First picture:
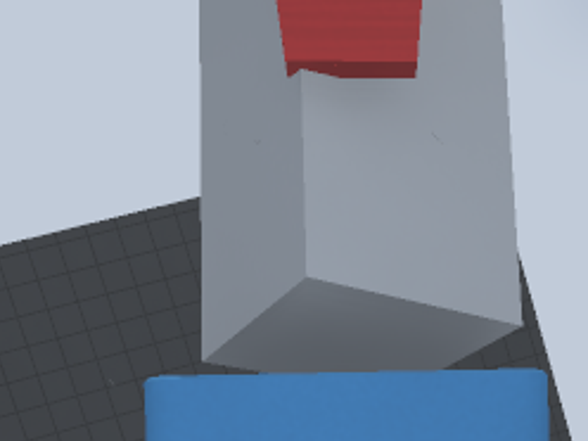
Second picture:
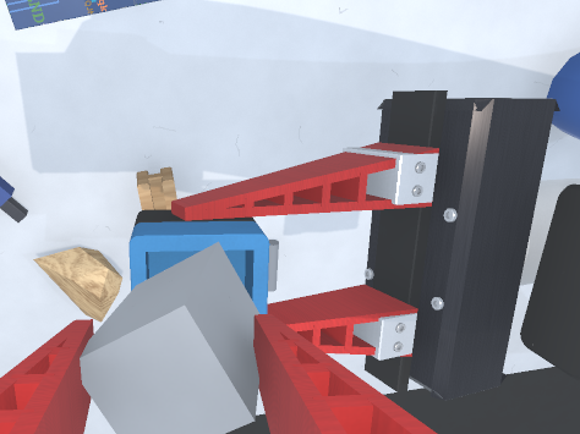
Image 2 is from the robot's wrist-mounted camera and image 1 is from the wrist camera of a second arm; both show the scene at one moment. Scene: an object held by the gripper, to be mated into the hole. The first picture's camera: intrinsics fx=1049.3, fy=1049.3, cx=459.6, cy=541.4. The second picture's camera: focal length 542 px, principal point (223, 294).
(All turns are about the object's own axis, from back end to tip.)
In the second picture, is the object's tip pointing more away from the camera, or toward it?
Away
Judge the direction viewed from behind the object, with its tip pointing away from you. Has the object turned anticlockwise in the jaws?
Yes
